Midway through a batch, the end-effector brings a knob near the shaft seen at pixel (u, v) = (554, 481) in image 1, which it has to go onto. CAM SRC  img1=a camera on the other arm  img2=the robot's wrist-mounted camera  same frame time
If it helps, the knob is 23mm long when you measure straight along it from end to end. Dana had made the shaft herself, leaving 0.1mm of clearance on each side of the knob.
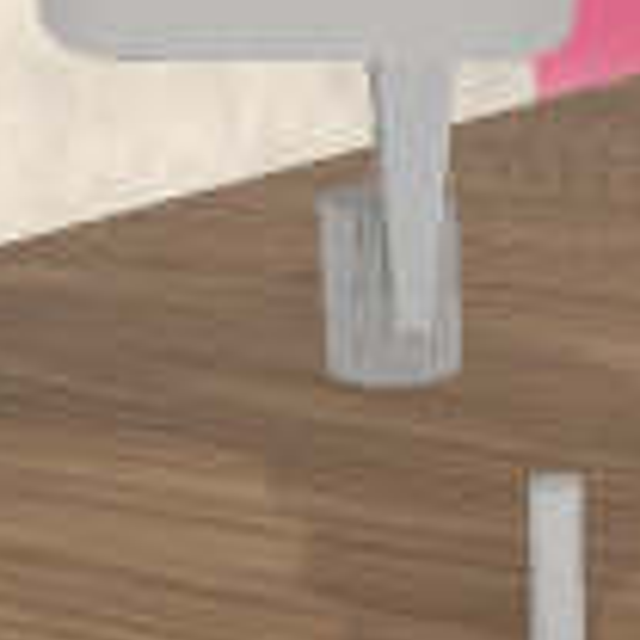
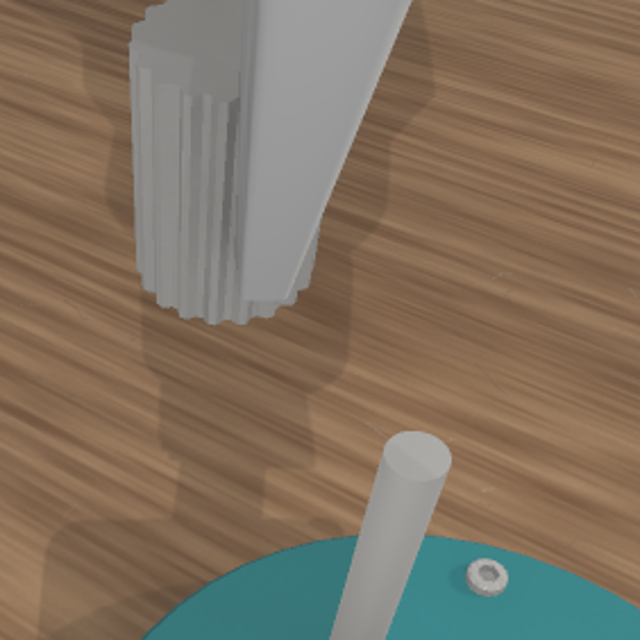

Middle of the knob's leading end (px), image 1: (395, 365)
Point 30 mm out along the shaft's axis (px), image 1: (549, 254)
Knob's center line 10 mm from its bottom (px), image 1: (391, 293)
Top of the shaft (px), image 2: (417, 455)
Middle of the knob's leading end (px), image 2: (224, 262)
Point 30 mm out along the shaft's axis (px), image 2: (503, 194)
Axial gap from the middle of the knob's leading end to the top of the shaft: 12.4 mm
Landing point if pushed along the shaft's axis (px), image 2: (218, 354)
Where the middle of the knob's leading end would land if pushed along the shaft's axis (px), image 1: (399, 453)
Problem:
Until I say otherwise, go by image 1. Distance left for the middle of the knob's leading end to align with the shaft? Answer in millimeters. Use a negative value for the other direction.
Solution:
-20.4
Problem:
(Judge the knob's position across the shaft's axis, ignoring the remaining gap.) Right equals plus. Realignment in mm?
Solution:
20.4 mm
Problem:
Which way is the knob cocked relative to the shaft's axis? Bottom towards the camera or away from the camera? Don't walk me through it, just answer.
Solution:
Away
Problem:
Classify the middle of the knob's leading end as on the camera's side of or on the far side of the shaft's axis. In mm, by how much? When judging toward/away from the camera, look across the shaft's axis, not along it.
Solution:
Far side, 14.2 mm
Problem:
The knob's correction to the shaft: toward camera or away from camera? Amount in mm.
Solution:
Toward camera, 14.2 mm.
